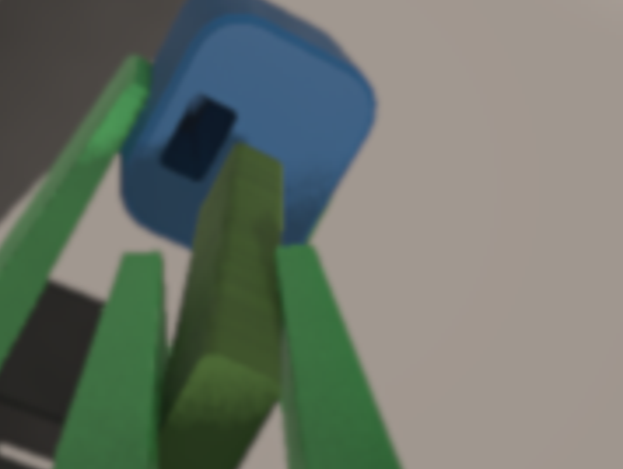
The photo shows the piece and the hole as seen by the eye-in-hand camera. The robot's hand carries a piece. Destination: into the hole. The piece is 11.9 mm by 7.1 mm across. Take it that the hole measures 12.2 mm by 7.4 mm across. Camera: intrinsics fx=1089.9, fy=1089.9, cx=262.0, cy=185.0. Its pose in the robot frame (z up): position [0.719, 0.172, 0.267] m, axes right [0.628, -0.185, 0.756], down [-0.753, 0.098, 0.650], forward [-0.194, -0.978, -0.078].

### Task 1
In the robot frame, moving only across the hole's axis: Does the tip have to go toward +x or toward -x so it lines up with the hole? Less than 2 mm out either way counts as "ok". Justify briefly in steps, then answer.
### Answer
Move to the right ≈ -3.7 mm, along [0.79, -0.24, 0.56]
Move further from the camera ≈ -2.9 mm, along [-0.61, -0.31, 0.73]
x: -3.7 × 0.79 + -2.9 × -0.61 = -1.2 mm
=> ok

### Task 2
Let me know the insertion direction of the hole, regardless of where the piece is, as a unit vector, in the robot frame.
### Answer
[0.00, -0.92, -0.39]

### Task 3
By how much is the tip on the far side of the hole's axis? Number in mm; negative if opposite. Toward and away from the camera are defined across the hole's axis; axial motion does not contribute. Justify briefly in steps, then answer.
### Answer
Tip at [240, 190], hole at [198, 138]
Gap along the axis ≈ 16.5 mm
Pushed straight in, it lands at [228, 150]
Its miss has a component of 19.4 px further from the camera
Scale that way ≈ 6.65 px/mm
Offset = 19.4 / 6.65 = 2.9 mm
=> 2.9

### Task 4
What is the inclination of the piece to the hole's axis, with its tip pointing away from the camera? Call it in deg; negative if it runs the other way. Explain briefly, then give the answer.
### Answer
Tip at [240, 190]
50 mm back along its center line: [219, 379]
If it were straight, that would be at [301, 391]
The difference has a component of 29.3 px nearer to the camera
At about 10.09 px/mm, that's 29.3 / 10.09 = 2.9 mm
Its rear end leans asin(2.9 / 50) = 3° that way, so its tip points further from the camera
=> 3

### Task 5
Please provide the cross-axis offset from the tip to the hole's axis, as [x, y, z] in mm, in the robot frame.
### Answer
[-1.2, 1.8, -4.2]

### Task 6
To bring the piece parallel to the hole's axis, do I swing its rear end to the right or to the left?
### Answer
Right

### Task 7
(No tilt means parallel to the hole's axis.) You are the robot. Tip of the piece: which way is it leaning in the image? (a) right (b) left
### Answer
a

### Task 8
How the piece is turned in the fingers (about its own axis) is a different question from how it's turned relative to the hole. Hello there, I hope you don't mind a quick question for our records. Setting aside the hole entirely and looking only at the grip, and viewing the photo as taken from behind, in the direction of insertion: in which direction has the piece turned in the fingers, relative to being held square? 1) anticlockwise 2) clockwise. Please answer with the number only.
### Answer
2

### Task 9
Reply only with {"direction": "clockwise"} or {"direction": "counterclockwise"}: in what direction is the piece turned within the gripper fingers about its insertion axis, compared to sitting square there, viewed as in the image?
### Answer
{"direction": "clockwise"}
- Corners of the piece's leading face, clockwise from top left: [236, 138], [286, 163], [244, 240], [196, 217]
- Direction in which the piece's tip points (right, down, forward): [0.02, -0.32, 0.95]
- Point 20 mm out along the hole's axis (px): [209, 186]
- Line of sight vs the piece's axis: 19°
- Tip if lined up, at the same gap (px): [207, 177]
